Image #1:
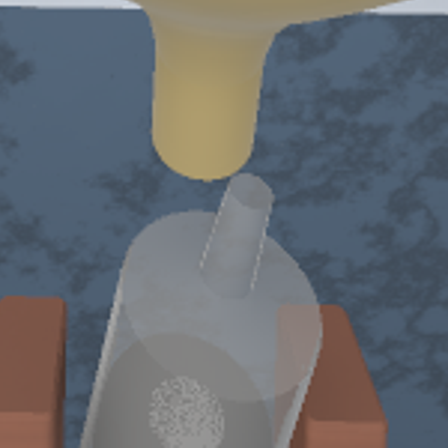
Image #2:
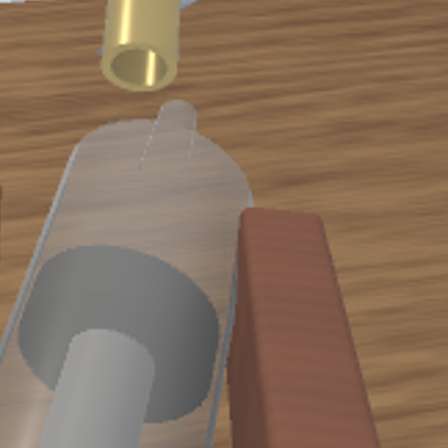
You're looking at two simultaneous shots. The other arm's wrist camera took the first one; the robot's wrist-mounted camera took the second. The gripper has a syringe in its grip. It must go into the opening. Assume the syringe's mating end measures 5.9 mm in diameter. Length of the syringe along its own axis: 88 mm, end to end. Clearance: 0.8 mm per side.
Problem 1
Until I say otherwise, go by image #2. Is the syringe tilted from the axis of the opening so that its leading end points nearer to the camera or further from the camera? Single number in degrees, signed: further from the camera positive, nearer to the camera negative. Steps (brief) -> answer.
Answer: If it were straight, the syringe would be seen about 52° from end-on
It's seen about 41° from end-on
Its back end leans 52 - 41 = 11° nearer to the camera, so its leading end points further from the camera
Answer: 11

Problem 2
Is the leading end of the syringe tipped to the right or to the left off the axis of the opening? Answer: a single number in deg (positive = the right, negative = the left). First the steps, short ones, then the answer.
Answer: Leading end at (178,113)
30 mm back along its center line: (131,288)
If it were straight, that would be at (170,325)
The difference has a component of 42.0 px to the left
At about 9.16 px/mm, that's 42.0 / 9.16 = 4.6 mm
Its back end leans asin(4.6 / 30) = 9° that way, so its leading end points to the right
Answer: 9

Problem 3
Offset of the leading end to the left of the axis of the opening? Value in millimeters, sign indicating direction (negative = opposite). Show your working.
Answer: Leading end at (178,113), opening at (139,67)
Gap along the axis ≈ 7.9 mm
Pushed straight in, it lands at (180,67)
Its miss has a component of 41.5 px to the right
Scale that way ≈ 7.42 px/mm
Offset = 41.5 / 7.42 = 5.6 mm
Answer: -5.6

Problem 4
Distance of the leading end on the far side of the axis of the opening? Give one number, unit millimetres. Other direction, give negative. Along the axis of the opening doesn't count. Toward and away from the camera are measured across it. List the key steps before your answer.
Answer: Image #2: leading end at (178,113), opening at (139,67)
Image #1: leading end at (250,190), opening at (202,133)
Let g be the gap along the axis, d the offset away from image #2's camera, and s the offset to the right in image #2
s ≈ 5.6 mm
In image #2 it looks 5.6 mm out along the axis: 0.76 g + 0.65 d - 0.02 s = 5.6
In image #1 it looks 4.8 mm out along the axis: 0.62 g - 0.78 d - 0.08 s = 4.8
Solving: g = 7.9 mm, d = -0.4 mm
Answer: -0.4
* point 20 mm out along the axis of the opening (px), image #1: (191,252)
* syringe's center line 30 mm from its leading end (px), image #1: (192,395)
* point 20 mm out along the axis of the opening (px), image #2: (130,190)
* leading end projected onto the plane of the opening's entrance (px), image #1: (257,140)
